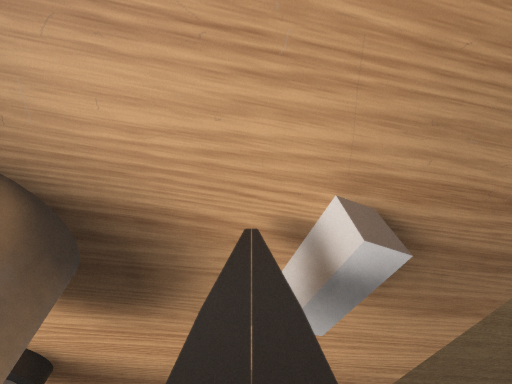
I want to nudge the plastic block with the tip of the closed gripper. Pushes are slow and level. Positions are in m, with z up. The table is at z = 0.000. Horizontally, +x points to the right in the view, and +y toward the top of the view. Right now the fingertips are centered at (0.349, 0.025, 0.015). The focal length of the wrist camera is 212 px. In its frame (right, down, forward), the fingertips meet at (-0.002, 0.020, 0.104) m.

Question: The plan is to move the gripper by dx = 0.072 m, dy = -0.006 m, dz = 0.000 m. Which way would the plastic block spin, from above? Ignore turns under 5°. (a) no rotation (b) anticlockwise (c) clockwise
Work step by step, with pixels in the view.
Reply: The push goes from (251, 232) to (392, 239).
In the view, it goes mostly right.
The center of mass is at (328, 269).
The push's line passes above the center of mass.
Pushing right, above the center of mass, turns it clockwise.
Answer: c

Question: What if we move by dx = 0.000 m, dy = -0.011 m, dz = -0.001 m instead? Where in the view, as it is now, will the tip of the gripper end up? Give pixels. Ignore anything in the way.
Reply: (251, 246)
